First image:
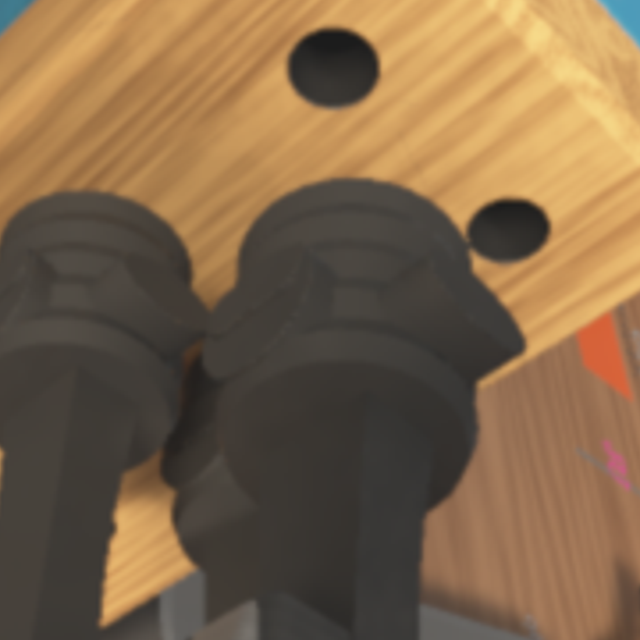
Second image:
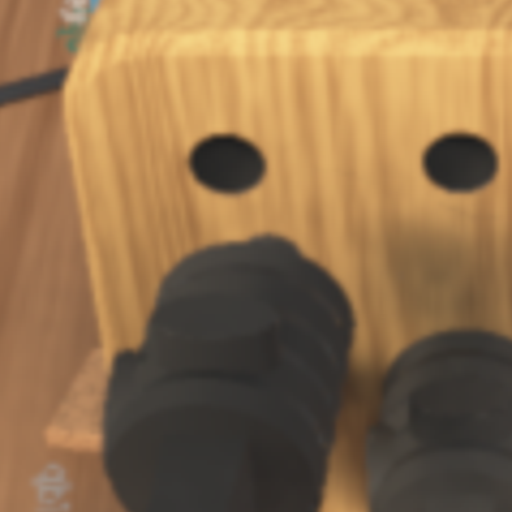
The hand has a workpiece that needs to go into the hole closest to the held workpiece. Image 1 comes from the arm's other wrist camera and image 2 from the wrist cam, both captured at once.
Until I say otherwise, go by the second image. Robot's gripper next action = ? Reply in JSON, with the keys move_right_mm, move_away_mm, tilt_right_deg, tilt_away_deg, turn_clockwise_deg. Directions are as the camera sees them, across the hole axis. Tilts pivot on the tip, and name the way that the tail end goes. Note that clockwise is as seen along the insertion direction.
{"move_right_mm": -6.8, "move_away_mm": -1.2, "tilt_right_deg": 3, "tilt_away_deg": -1, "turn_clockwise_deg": 0}
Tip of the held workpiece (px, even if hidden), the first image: (358, 212)
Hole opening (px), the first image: (333, 69)
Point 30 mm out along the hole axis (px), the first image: (330, 286)
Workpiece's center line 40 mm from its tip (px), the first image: (340, 548)
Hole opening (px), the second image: (227, 164)
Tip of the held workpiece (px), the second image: (271, 259)
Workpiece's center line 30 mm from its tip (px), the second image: (212, 478)
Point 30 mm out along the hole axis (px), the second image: (181, 357)
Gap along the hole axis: 12.6 mm
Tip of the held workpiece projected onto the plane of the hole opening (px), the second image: (285, 184)
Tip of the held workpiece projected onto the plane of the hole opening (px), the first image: (357, 129)
